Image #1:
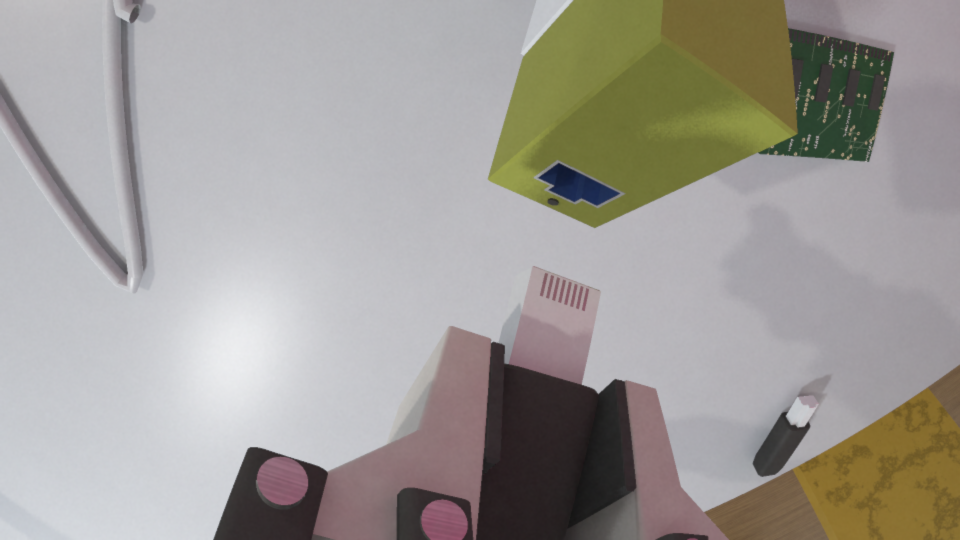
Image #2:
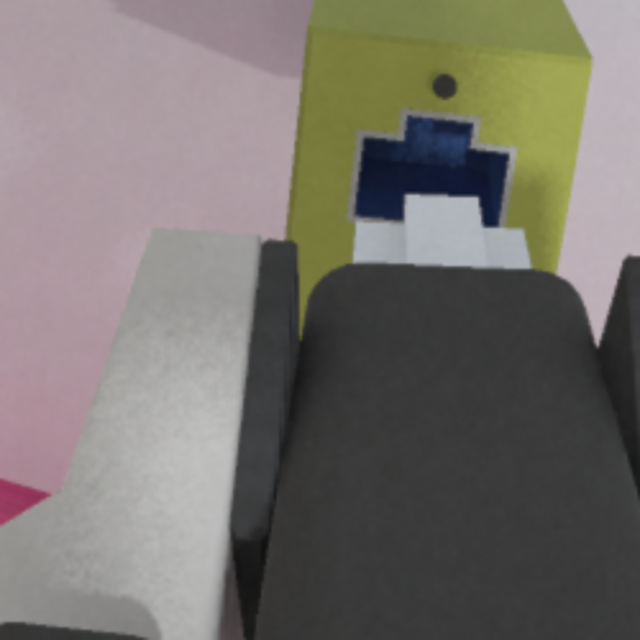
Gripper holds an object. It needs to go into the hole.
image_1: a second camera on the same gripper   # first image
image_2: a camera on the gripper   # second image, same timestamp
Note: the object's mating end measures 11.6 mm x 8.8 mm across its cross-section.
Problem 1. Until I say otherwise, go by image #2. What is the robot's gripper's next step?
Roll the object 4 degrees clockwise, as seen from its tail end. Then slide it straight in.
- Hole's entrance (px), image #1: [579, 185]
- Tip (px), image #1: [558, 282]
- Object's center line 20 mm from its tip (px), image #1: [527, 412]
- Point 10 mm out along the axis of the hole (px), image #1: [567, 240]
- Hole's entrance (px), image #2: [431, 184]
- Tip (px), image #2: [436, 267]
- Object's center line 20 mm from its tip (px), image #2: [444, 407]
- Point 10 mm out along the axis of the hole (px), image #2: [434, 231]
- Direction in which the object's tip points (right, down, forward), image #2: [0.05, -0.24, 0.97]
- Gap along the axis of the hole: 17.0 mm
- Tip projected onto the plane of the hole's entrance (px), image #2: [432, 183]
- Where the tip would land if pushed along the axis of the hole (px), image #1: [578, 185]
